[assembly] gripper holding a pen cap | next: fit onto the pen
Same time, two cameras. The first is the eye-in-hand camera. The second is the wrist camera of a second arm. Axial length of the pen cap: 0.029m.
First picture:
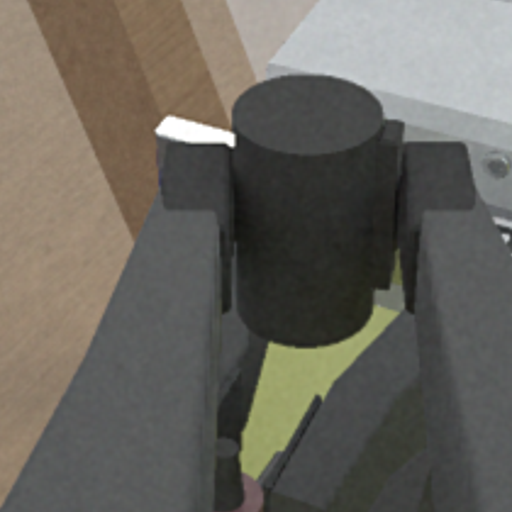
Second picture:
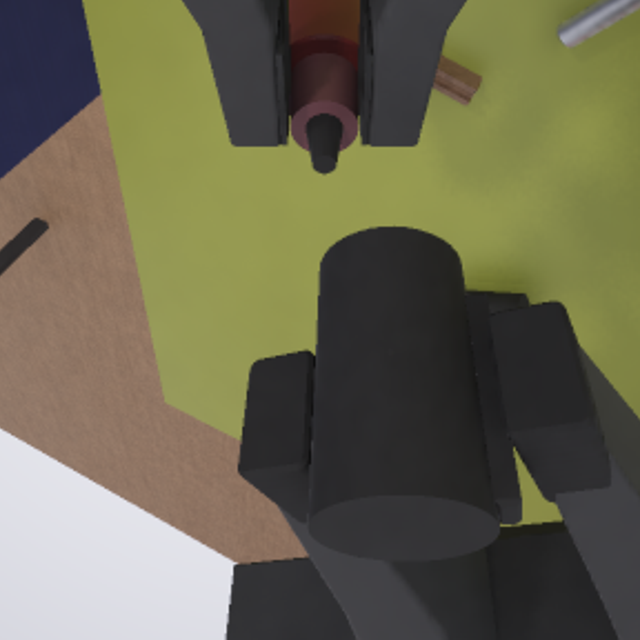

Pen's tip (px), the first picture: [224, 447]
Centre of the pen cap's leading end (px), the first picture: [304, 304]
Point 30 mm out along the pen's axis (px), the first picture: [233, 271]
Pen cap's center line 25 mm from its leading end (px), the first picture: [307, 143]
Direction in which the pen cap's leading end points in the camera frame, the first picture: [0.00, 0.81, 0.58]
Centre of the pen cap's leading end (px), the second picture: [390, 269]
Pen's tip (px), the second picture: [324, 164]
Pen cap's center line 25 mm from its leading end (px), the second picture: [400, 482]
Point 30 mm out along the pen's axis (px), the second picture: [324, 326]
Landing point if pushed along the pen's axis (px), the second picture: [377, 143]
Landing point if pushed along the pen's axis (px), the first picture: [292, 446]
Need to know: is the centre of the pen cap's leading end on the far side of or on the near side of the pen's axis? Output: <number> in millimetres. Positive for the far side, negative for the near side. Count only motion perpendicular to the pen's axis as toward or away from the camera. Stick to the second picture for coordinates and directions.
-4
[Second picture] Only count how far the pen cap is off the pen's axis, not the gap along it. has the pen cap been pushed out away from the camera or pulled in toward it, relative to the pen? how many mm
pulled in toward the camera, 4 mm
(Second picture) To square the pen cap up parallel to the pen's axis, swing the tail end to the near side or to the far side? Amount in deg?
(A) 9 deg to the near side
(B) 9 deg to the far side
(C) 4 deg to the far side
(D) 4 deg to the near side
D
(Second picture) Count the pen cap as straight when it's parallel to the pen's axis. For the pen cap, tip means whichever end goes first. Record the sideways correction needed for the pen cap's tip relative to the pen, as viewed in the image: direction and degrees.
Left, 2°
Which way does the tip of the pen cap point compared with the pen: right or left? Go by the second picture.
Right
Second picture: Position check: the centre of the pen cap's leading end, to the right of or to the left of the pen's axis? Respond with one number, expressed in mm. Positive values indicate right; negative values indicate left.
9
